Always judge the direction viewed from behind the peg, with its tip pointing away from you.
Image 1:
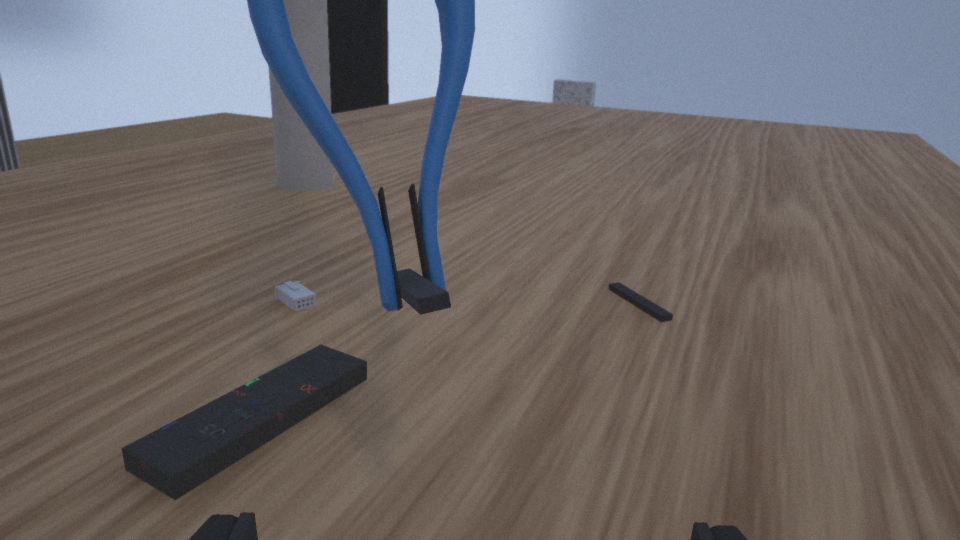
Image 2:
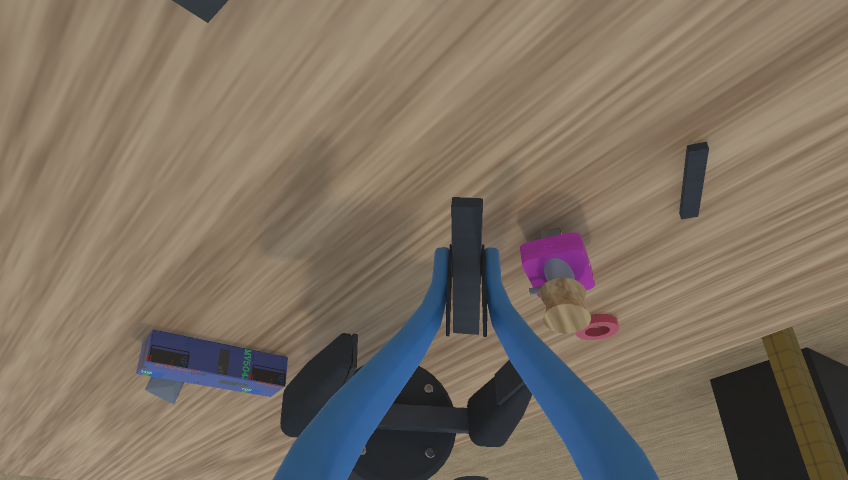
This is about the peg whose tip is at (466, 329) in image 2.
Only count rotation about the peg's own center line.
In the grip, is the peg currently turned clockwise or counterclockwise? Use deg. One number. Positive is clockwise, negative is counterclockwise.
+4
